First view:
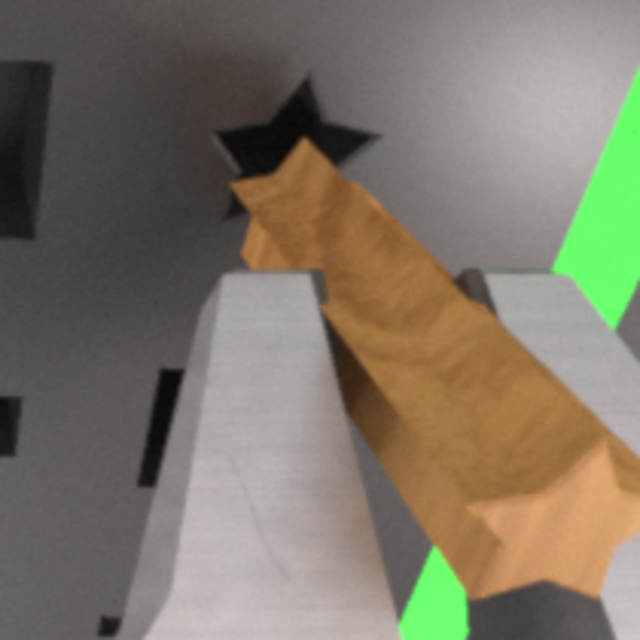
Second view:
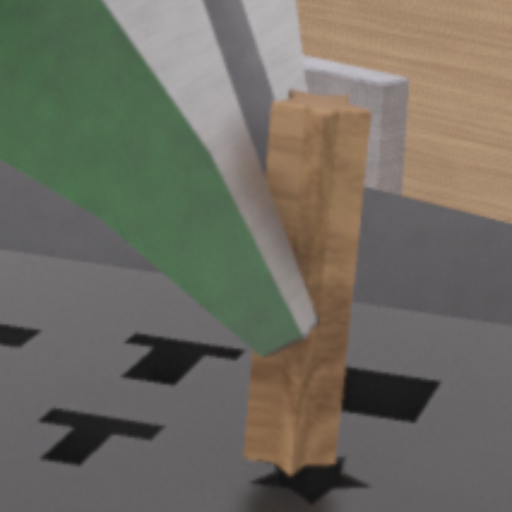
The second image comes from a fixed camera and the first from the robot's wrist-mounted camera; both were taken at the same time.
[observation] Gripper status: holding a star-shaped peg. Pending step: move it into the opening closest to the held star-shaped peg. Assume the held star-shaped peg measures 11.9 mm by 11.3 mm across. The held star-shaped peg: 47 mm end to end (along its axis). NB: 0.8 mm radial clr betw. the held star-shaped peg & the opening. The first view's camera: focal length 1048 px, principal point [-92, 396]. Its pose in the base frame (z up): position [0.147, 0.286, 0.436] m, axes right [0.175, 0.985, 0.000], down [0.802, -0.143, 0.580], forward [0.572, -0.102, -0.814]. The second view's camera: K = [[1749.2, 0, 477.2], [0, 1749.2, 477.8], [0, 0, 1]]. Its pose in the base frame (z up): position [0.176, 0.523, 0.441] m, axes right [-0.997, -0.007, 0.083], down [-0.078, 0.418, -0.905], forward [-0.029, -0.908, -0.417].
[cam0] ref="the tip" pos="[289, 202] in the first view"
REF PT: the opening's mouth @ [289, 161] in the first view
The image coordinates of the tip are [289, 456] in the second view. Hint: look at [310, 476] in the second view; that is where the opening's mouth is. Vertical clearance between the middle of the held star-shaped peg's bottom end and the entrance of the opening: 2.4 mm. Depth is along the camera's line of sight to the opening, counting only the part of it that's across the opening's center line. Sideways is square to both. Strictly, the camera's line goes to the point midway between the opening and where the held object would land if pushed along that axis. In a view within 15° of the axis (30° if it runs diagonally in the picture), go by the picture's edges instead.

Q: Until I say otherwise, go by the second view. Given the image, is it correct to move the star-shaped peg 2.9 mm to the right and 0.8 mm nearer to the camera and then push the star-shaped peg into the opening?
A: No. Swing the star-shaped peg's rear end 2.5° to the left, pivoting on its tip. Then make that move, and slide it straight in.

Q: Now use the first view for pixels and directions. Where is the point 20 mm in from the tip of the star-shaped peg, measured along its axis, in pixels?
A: [373, 302]

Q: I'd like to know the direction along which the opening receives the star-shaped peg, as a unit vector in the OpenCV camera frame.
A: [0.00, -0.58, 0.81]

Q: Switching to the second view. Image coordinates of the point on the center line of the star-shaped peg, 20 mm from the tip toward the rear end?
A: [301, 314]

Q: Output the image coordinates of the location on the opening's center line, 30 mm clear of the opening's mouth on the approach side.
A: [320, 258]

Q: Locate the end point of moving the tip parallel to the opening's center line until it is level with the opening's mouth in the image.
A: [288, 472]

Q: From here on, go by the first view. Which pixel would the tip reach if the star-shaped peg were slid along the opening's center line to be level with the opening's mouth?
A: [281, 191]
